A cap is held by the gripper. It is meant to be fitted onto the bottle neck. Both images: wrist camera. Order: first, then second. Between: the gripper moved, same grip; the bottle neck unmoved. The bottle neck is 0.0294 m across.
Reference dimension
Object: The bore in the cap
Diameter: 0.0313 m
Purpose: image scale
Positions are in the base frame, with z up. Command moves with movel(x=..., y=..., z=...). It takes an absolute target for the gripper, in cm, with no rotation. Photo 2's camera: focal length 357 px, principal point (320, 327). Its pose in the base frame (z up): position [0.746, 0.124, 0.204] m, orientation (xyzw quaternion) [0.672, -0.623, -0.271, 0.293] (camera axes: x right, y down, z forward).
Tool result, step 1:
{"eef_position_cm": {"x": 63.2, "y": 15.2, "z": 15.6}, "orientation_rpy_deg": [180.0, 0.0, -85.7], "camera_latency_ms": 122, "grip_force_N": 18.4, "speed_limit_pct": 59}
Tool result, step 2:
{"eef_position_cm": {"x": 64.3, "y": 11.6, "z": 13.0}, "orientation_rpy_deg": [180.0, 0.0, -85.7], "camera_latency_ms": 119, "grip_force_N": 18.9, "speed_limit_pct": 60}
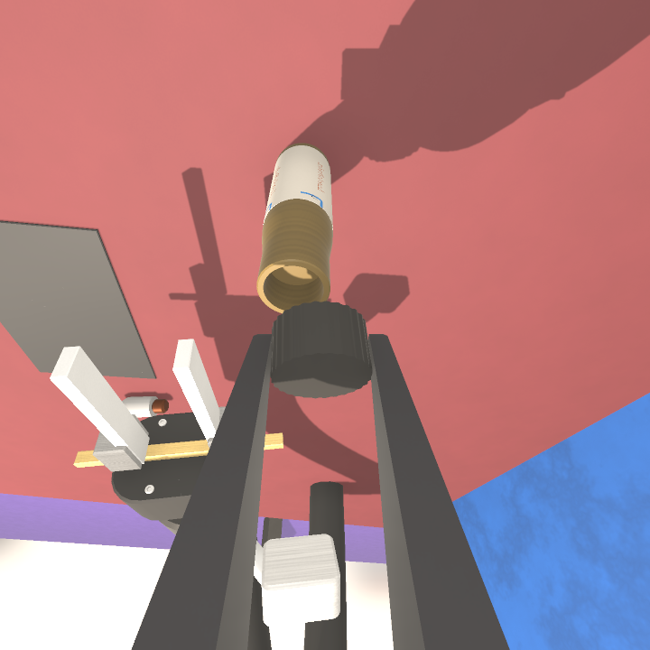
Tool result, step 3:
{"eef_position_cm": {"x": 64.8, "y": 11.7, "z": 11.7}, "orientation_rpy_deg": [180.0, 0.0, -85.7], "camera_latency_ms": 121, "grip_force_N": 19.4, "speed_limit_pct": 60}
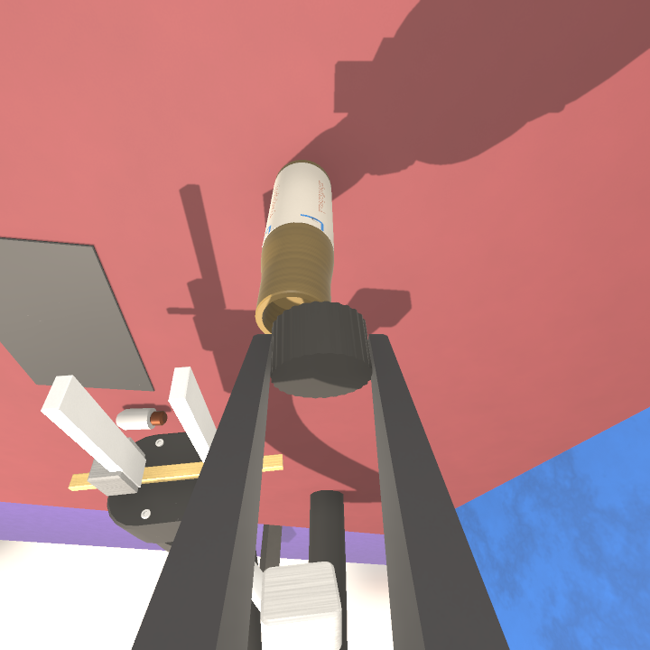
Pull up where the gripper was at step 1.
{"x": 63.2, "y": 15.2, "z": 15.6}
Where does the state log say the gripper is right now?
{"x": 64.8, "y": 11.7, "z": 11.7}
